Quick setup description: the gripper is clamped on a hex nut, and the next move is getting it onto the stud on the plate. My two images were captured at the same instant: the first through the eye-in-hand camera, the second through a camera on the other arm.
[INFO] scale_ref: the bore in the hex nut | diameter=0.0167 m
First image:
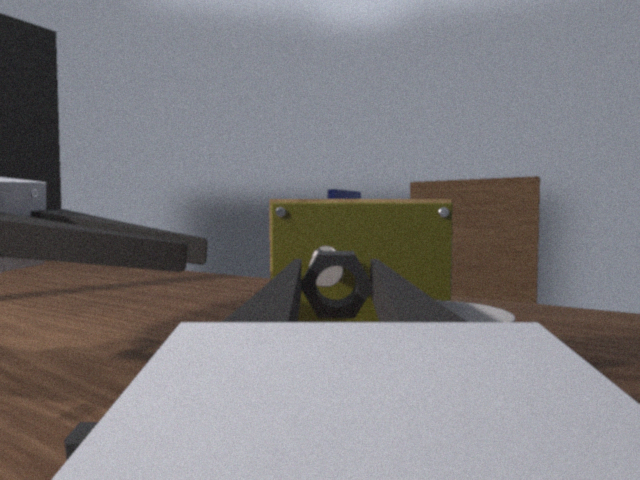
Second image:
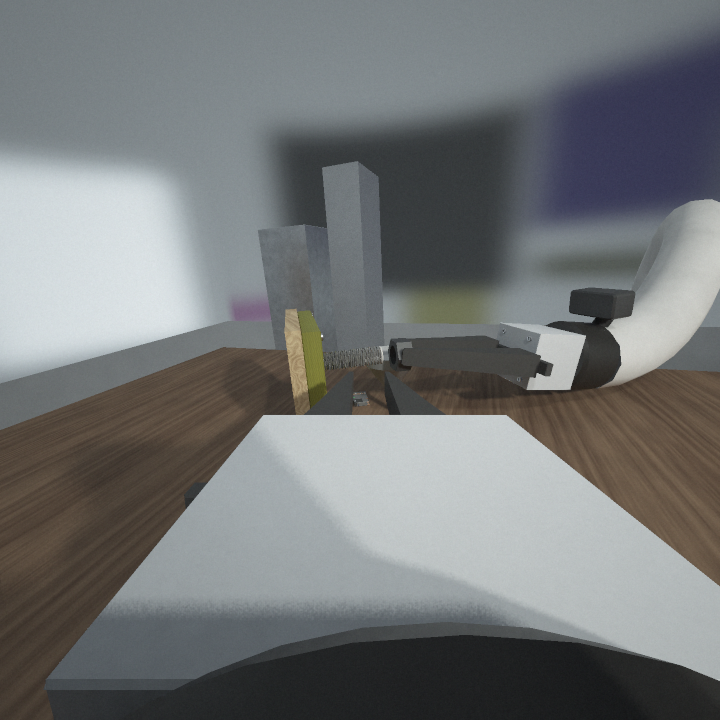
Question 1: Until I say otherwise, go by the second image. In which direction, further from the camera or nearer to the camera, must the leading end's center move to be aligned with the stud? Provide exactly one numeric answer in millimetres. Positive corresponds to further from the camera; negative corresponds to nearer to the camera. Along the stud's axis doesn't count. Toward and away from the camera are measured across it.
-4.8
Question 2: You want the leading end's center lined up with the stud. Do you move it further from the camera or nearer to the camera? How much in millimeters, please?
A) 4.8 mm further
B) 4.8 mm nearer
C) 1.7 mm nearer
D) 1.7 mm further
B
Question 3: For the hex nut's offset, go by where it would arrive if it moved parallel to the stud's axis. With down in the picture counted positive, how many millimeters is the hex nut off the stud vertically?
1.6 mm
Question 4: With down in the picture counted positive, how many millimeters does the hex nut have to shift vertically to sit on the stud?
-1.6 mm
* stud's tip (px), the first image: (326, 270)
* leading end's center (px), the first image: (335, 280)
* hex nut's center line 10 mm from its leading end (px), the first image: (336, 285)
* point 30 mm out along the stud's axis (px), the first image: (326, 279)
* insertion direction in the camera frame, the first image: [0.00, -0.05, 1.00]
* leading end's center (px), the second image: (392, 355)
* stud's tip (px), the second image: (380, 354)
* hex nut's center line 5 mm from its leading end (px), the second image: (398, 354)
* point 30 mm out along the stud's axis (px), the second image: (414, 350)
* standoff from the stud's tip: 12.0 mm
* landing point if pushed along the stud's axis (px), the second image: (379, 356)
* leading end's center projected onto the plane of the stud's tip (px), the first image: (335, 276)
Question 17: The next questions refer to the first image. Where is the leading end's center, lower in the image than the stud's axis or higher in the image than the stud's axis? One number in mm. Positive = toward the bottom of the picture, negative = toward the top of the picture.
3.0
